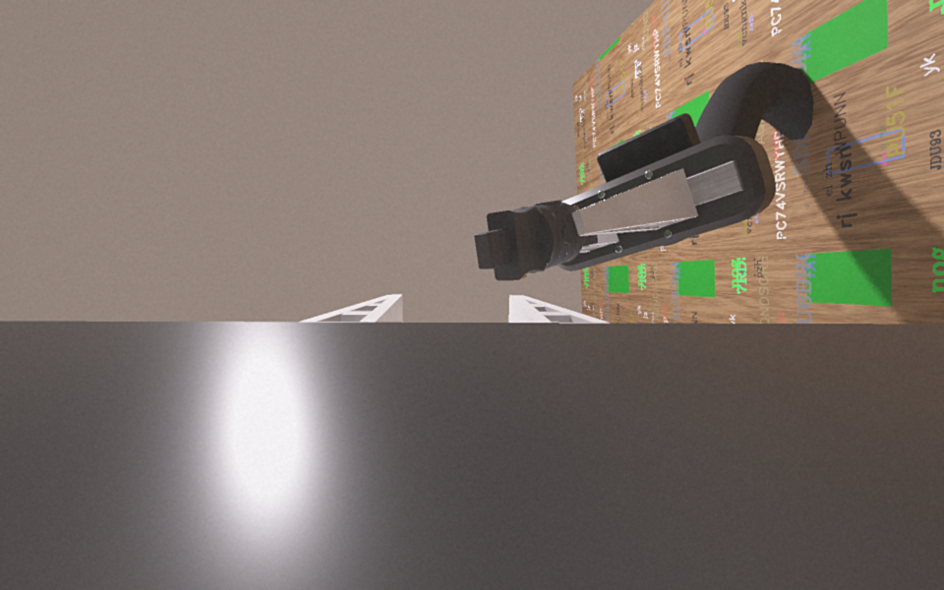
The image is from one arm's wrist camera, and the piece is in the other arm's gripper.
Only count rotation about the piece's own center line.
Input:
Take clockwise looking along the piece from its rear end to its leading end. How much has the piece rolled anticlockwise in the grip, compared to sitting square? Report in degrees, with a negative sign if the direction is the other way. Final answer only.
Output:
13
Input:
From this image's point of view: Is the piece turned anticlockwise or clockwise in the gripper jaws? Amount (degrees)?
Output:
clockwise, 13°
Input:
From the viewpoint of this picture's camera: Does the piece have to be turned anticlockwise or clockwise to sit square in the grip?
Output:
anticlockwise
